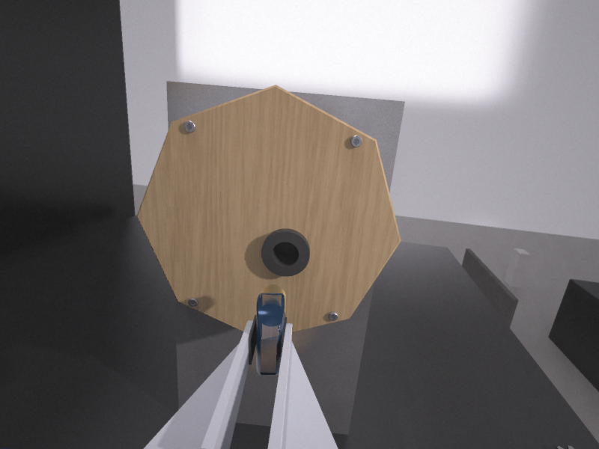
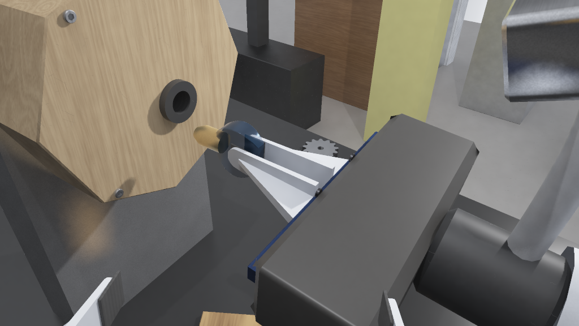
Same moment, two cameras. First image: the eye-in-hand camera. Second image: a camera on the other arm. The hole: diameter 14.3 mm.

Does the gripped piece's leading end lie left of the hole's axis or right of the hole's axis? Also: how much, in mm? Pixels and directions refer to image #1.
left, 2 mm

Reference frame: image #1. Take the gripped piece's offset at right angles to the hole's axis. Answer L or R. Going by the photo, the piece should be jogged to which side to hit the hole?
R

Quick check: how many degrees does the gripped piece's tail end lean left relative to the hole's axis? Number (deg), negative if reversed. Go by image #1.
-6

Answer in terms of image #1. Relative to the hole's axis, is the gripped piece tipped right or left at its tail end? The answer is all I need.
right

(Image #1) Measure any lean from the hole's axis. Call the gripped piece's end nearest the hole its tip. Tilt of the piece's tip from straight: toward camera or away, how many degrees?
Toward, 4°

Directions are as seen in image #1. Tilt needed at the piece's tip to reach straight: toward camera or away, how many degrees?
Away, 4°

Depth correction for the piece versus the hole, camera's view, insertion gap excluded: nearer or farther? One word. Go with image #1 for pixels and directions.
nearer

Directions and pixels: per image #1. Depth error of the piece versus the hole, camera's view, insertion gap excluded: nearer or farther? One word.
farther
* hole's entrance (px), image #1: (285, 254)
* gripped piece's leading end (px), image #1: (273, 290)
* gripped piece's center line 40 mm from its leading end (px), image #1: (269, 349)
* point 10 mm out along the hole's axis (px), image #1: (283, 262)
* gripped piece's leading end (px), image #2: (197, 132)
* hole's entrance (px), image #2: (181, 102)
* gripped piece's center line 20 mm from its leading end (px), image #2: (225, 143)
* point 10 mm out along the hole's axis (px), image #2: (193, 106)
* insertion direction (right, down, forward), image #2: [-0.83, -0.33, 0.45]
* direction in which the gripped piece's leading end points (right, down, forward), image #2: [-0.87, -0.35, 0.34]
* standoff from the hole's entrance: 15 mm
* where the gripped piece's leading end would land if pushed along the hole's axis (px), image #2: (180, 125)
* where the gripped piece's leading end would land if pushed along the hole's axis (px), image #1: (276, 277)

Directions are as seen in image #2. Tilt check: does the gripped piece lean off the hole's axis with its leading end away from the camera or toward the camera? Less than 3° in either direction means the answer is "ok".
toward
